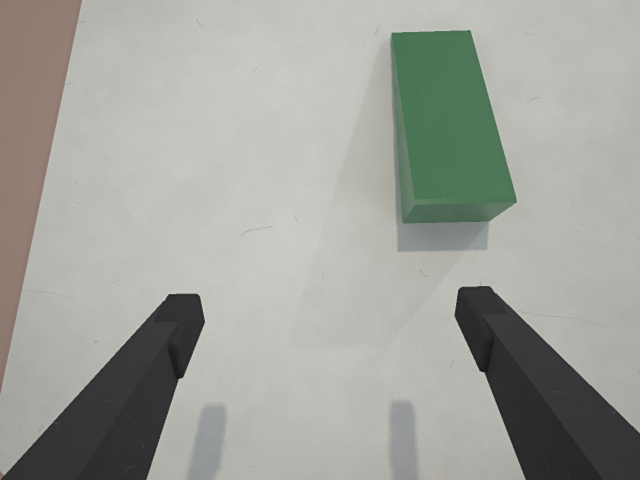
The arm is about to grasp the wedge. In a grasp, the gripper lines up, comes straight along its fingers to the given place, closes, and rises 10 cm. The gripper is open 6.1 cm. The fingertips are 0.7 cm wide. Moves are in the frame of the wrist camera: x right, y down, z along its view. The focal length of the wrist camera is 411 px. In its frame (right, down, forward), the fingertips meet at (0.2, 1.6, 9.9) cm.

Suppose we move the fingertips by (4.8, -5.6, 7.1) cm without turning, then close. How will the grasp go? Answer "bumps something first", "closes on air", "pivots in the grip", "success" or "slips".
success

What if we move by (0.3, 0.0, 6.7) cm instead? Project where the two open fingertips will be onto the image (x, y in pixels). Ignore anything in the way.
(256, 280) and (407, 277)

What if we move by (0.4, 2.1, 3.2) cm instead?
(245, 357) and (436, 353)
